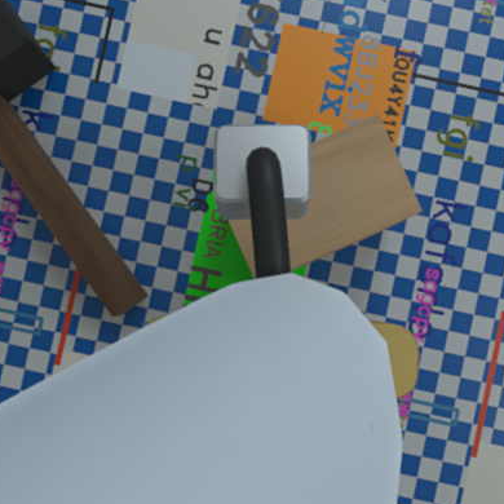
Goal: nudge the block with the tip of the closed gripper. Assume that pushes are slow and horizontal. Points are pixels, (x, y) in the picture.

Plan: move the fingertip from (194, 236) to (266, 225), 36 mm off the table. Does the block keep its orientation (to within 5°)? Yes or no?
Yes
